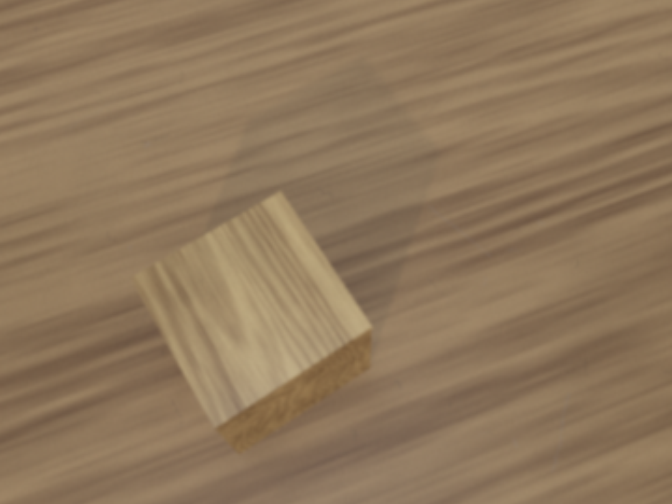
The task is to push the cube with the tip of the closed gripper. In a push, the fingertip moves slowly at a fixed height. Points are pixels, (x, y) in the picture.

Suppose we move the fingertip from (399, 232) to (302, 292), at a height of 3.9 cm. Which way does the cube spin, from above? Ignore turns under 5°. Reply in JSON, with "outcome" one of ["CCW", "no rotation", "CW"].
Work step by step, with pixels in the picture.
In the picture, it goes mostly left.
The center of mass is at (259, 326). Projected to the push's height, it's at (256, 319).
The push's line passes through the center of mass.
Pushing left, through the center of mass, slides it with almost no turn.
Answer: {"outcome": "no rotation"}
